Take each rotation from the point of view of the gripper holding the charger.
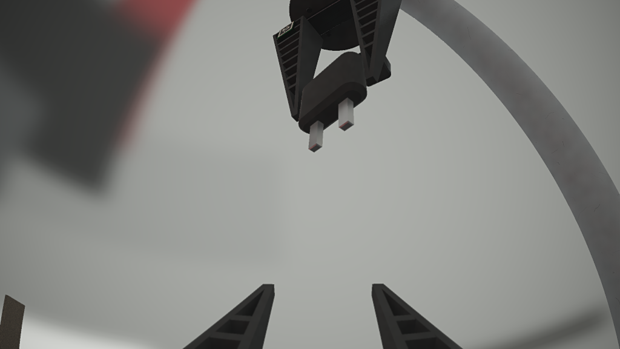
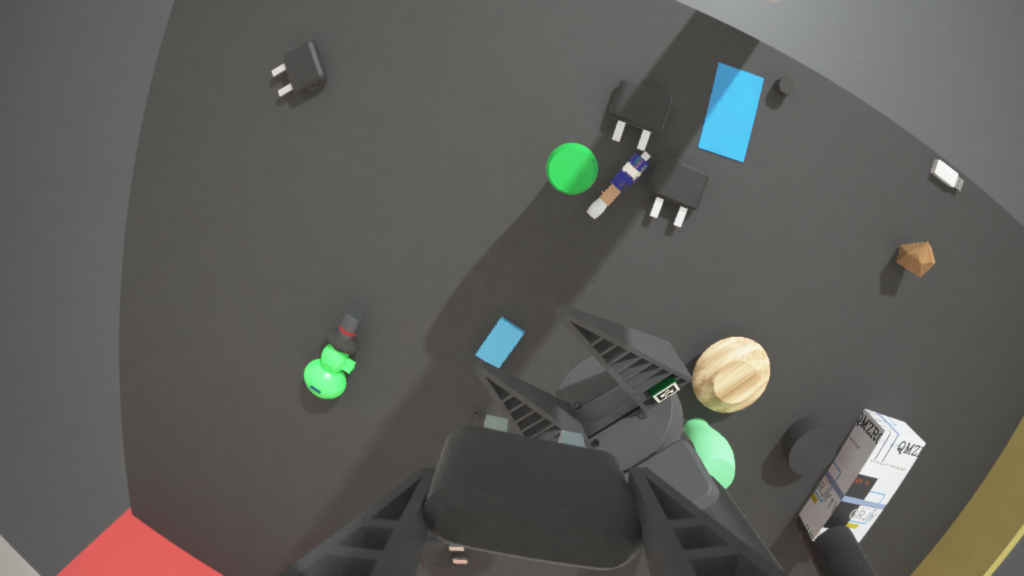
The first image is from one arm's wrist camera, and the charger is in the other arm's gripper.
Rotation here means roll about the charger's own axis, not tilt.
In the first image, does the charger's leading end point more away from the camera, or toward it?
Toward
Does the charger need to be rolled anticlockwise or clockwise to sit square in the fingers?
Anticlockwise
